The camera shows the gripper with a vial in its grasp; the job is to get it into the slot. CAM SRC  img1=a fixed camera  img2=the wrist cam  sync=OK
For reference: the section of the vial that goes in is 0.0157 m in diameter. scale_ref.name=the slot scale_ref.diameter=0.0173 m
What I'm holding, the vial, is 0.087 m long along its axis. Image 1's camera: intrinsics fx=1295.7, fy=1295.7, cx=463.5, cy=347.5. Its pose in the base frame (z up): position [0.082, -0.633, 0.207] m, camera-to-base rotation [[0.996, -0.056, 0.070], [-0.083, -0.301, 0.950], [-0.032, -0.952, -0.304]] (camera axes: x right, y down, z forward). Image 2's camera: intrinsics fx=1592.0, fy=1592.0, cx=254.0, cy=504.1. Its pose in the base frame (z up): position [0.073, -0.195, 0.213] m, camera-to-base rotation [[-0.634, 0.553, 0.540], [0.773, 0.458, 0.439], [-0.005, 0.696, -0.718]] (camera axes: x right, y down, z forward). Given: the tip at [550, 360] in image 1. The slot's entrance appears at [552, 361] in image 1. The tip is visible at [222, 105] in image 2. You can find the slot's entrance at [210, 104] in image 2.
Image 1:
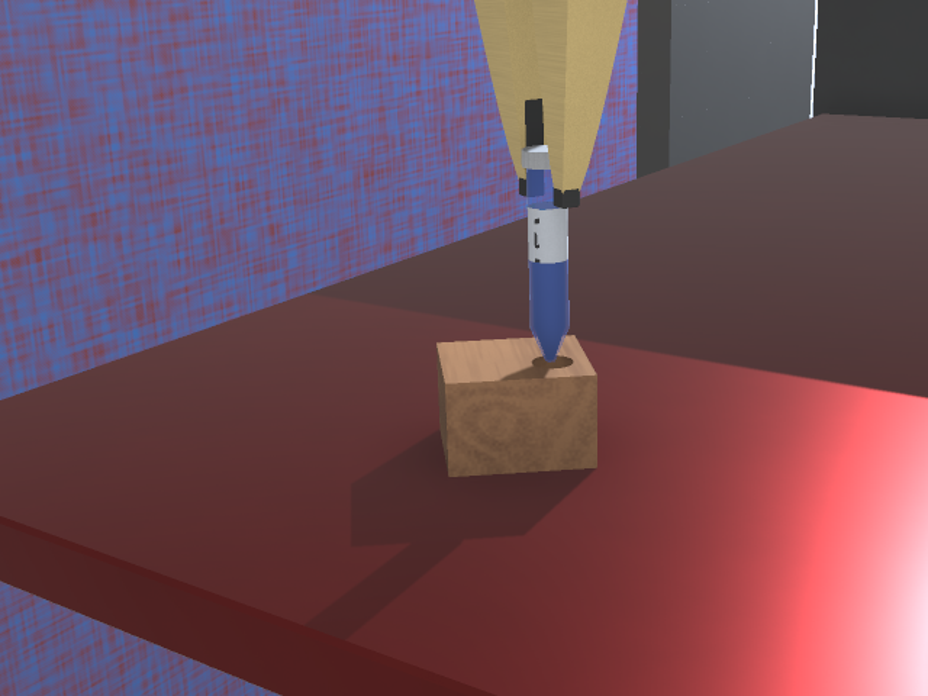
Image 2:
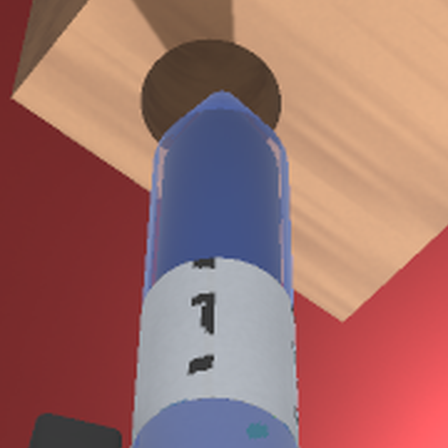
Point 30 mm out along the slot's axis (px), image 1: [551, 290]
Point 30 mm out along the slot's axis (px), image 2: [204, 246]
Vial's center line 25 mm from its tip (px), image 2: [219, 222]
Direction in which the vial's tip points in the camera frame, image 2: [0.00, -0.70, 0.72]
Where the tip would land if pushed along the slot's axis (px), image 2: [222, 104]
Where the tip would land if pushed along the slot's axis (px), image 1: [550, 361]
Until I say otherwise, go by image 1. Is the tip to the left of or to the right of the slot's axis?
Left
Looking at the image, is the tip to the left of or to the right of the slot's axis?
Left
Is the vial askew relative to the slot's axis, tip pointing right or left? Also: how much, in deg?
Right, 0.3 degrees
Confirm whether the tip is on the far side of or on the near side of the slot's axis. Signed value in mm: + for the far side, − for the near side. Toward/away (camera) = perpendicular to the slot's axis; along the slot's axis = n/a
1
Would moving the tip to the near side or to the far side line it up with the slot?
Near side
